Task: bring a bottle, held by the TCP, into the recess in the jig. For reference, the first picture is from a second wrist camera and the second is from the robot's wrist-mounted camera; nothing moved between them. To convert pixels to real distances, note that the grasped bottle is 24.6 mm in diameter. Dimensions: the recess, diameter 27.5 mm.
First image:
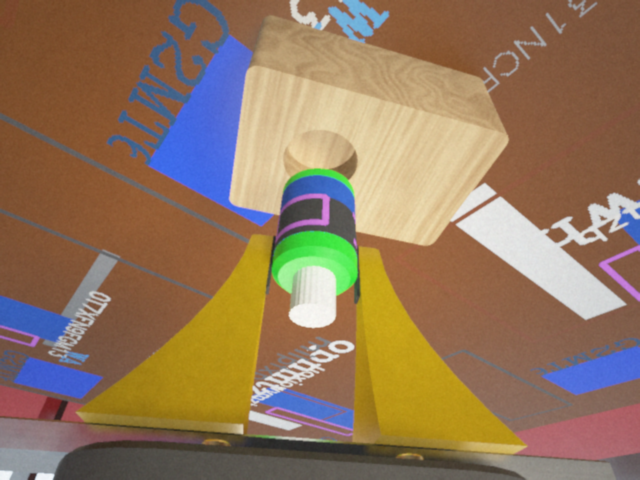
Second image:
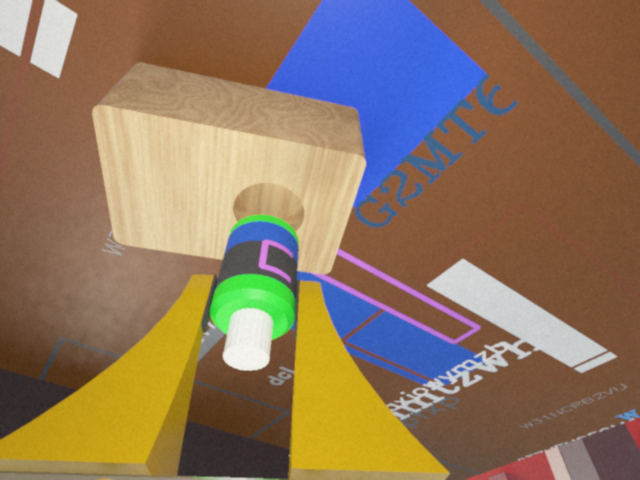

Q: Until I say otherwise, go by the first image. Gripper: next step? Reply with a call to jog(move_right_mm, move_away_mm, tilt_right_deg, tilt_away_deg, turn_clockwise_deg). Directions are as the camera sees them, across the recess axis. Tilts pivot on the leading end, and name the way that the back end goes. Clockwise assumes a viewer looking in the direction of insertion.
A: jog(0.0, -0.8, 0, 0, 0)

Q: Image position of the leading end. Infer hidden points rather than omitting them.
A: (318, 192)

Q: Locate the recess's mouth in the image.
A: (320, 162)

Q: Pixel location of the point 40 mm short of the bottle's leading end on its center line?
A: (313, 289)

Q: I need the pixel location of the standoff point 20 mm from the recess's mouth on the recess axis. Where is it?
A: (318, 199)

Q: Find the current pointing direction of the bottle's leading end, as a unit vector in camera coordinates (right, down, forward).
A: [0.03, -0.76, 0.65]

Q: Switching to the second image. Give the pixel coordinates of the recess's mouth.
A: (269, 212)

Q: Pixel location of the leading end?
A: (264, 238)

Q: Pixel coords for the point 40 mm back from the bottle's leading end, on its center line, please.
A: (250, 331)

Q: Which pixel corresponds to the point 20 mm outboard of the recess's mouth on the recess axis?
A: (263, 248)

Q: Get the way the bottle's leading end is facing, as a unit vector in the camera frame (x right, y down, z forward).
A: [0.00, -0.68, 0.73]

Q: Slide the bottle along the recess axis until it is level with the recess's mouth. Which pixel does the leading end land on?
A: (268, 211)

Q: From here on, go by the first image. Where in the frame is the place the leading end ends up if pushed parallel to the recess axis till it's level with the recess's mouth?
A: (320, 163)

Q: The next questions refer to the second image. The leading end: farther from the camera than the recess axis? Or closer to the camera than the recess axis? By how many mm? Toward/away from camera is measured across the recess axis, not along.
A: Closer, 0.8 mm
